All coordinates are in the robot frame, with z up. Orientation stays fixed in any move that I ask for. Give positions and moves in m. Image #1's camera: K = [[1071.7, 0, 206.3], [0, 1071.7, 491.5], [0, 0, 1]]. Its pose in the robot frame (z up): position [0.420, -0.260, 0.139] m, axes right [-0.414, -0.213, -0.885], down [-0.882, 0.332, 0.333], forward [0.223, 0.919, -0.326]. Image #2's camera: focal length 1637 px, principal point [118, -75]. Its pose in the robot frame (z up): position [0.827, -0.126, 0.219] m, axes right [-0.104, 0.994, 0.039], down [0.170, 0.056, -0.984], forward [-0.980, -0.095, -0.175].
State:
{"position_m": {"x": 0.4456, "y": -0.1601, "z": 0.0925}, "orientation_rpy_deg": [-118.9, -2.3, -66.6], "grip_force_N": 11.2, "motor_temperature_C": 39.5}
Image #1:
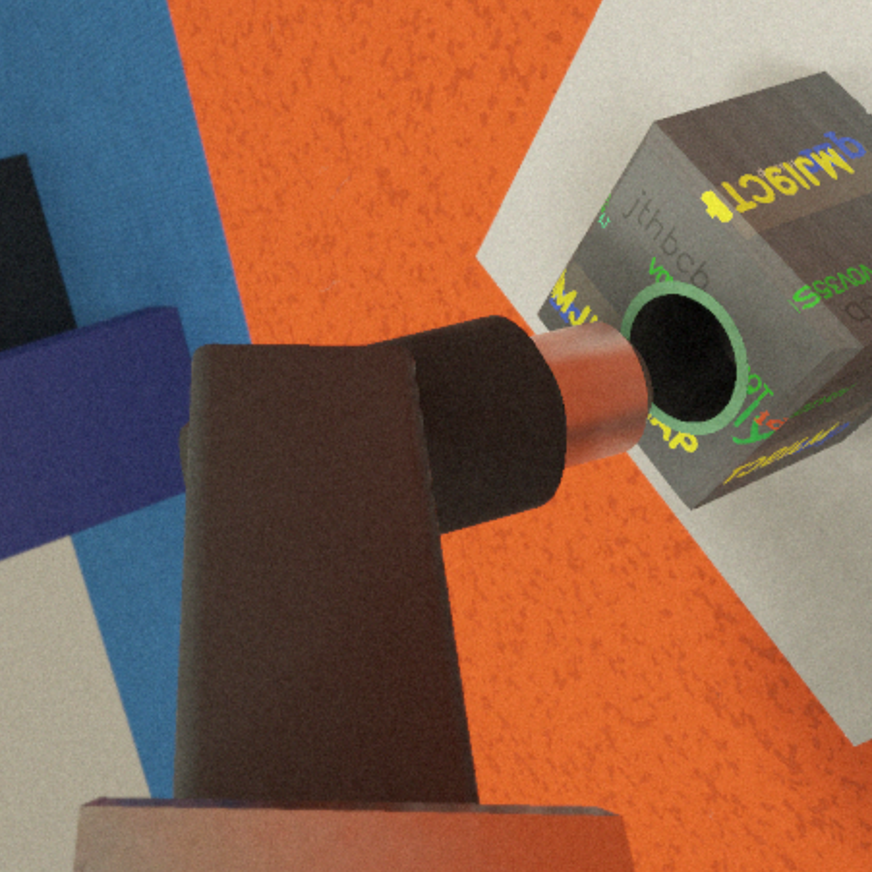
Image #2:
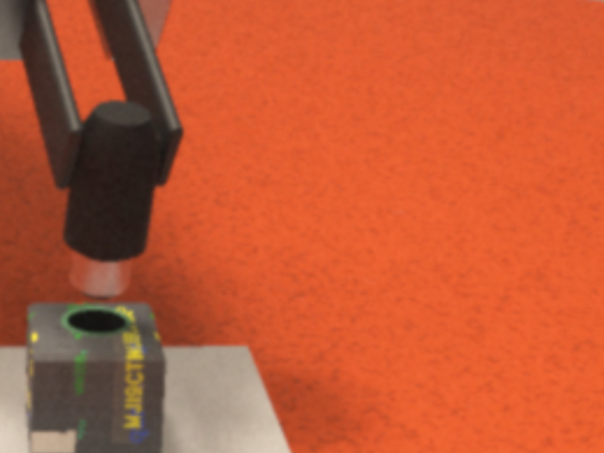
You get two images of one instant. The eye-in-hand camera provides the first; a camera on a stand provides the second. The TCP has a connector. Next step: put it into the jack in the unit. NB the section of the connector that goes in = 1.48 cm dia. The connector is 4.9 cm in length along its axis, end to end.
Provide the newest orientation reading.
[-118.9, -2.3, -66.6]

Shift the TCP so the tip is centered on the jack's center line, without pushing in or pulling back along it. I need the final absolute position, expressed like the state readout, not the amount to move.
{"x": 0.4457, "y": -0.1601, "z": 0.0925}

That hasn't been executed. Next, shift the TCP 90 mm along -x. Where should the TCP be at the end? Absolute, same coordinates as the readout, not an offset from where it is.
{"x": 0.3556, "y": -0.1601, "z": 0.0925}
